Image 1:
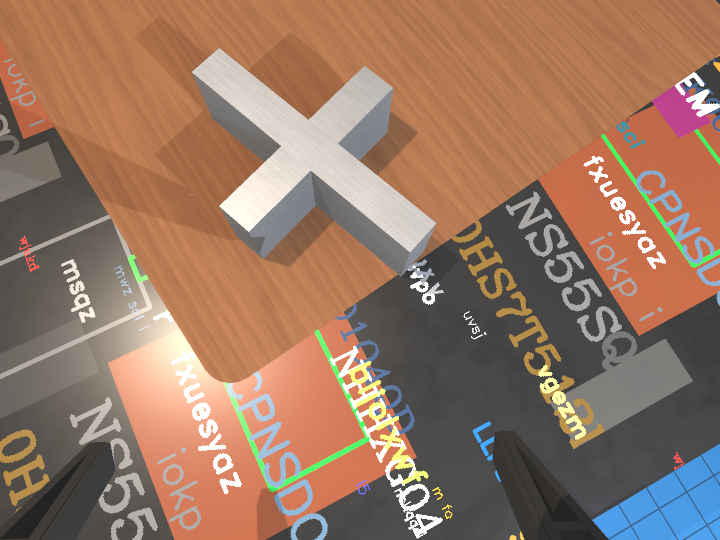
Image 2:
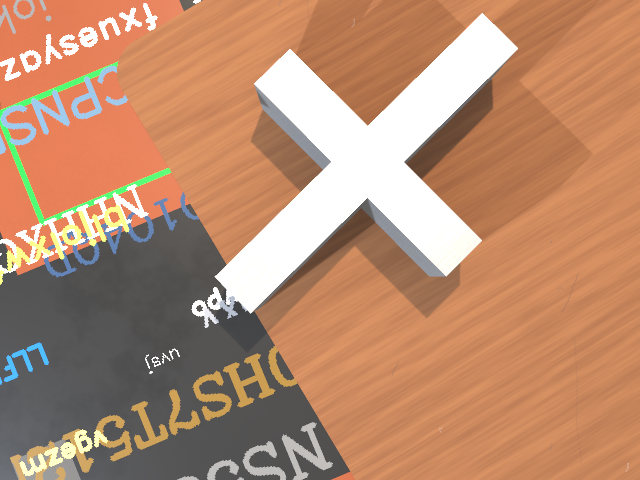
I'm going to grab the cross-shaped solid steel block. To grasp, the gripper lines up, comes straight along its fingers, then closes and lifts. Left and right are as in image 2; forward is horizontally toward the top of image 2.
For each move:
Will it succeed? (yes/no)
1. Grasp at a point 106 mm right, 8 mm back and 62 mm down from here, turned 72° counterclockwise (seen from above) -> yes
